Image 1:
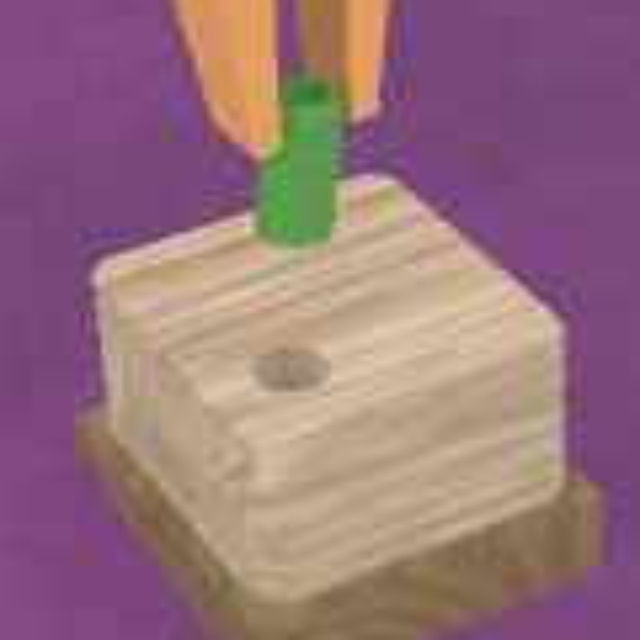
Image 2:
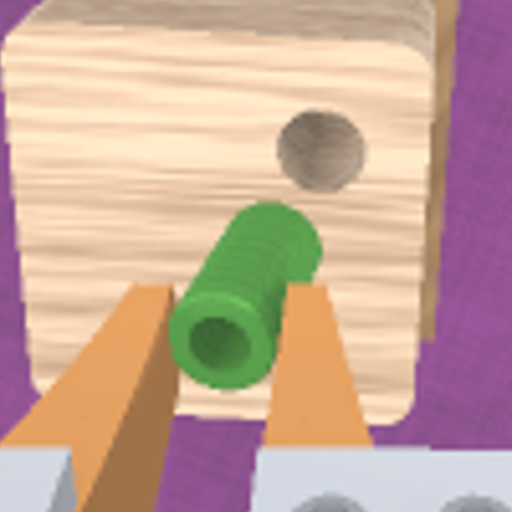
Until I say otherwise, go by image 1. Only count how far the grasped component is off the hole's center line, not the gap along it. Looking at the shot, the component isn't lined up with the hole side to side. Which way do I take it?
Left
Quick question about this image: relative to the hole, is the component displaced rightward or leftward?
It's displaced rightward.
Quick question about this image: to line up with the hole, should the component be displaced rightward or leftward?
It should be displaced leftward.
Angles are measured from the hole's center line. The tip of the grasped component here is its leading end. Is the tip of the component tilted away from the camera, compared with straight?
No
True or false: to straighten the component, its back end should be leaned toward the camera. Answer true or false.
true
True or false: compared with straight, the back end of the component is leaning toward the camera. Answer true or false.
false
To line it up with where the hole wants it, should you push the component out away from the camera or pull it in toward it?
Pull in
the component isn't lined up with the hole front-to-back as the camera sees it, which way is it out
back, away from the camera
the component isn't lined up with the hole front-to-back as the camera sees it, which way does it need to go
forward, toward the camera
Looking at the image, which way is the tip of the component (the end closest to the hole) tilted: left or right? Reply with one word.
left
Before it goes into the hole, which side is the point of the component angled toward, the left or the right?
It's angled toward the left.
